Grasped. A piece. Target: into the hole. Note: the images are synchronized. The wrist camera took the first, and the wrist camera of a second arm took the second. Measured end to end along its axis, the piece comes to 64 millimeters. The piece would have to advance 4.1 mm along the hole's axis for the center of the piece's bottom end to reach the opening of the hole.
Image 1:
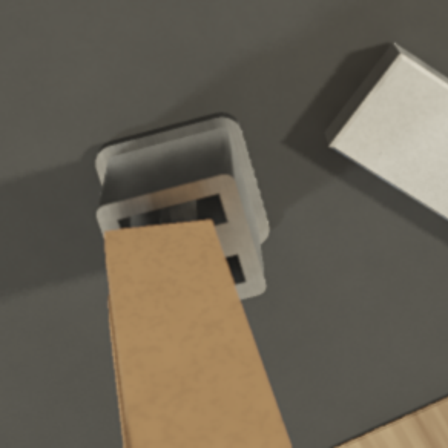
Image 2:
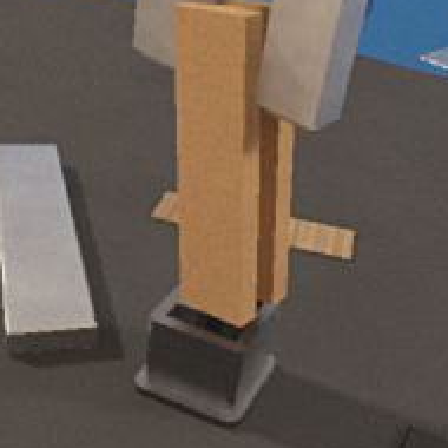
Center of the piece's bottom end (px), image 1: (160, 272)
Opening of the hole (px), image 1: (182, 251)
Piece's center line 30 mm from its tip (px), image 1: (189, 402)
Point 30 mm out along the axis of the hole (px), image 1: (180, 373)
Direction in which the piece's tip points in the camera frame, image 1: [-0.19, -0.31, 0.93]
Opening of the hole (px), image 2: (216, 308)
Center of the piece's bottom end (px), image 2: (234, 299)
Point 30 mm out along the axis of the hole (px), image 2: (232, 193)
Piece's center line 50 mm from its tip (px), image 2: (236, 77)
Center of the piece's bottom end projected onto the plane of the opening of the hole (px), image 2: (231, 313)
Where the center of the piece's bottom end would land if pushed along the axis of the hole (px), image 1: (160, 258)
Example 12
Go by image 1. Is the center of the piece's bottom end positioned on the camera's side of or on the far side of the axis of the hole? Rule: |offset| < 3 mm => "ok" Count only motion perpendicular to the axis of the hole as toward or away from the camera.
ok
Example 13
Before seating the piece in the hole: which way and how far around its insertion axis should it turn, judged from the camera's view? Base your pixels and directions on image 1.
counterclockwise 15°
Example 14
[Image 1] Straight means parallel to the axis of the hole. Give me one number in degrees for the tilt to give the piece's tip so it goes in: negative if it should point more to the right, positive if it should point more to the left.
-9°
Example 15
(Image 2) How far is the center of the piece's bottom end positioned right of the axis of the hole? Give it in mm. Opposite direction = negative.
+3.6
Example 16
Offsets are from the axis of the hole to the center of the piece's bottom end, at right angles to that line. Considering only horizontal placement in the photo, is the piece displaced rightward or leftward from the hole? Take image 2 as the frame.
It's displaced rightward.
